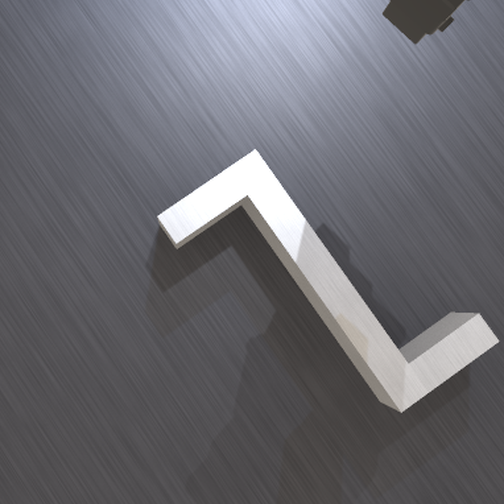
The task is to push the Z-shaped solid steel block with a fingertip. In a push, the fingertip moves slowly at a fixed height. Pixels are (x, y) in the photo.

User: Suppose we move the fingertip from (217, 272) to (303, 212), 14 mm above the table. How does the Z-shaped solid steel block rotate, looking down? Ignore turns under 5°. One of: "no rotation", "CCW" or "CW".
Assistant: CW
